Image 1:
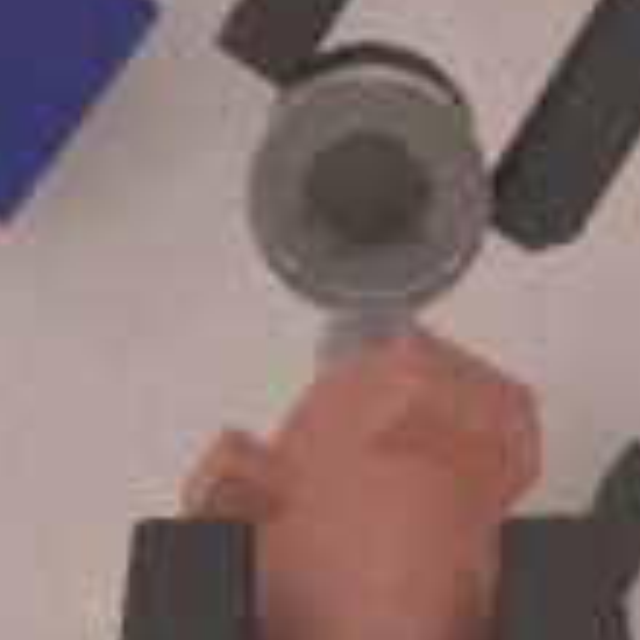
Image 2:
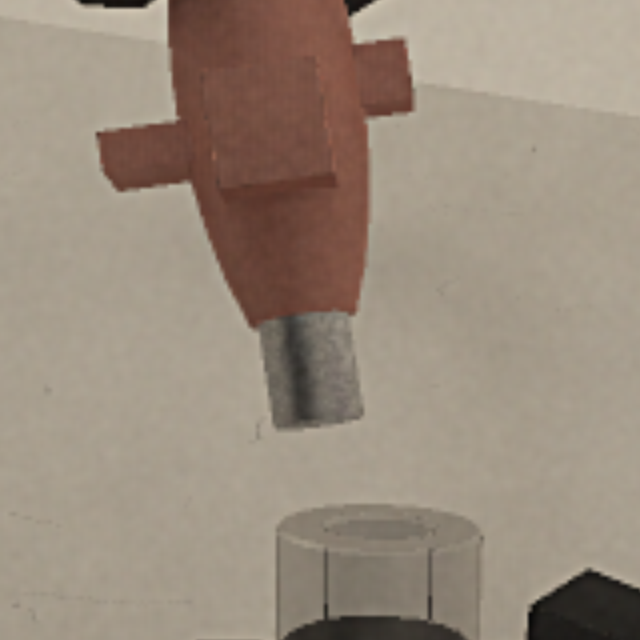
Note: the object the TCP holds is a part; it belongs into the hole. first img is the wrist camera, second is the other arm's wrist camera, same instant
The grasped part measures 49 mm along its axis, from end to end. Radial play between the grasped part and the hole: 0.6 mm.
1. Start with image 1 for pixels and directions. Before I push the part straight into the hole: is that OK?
No. Tilt the part's back end 18 degrees up in the image, pivoting on its leading end. Move the part 9.6 mm up in the image. Then push it straight in.

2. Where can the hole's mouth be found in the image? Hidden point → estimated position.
[369, 200]

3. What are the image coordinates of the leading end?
[374, 348]

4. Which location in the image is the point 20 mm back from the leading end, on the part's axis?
[375, 493]

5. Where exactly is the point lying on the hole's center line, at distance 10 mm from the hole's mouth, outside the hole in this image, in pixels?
[368, 219]

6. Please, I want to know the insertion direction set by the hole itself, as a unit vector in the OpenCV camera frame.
[-0.09, -0.24, 0.97]

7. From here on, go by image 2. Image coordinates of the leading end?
[319, 423]

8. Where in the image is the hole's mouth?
[380, 526]

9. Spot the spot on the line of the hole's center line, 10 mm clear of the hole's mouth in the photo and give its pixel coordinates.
[382, 410]

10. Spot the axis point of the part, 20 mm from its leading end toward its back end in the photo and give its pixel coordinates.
[284, 198]

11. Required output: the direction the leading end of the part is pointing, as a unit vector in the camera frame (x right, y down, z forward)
[0.15, 0.99, 0.04]

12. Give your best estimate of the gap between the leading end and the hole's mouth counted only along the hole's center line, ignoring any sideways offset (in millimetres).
7.3

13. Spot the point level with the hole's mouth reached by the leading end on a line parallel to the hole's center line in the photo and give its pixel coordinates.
[318, 504]

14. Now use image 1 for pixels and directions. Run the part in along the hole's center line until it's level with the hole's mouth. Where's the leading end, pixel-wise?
[375, 330]
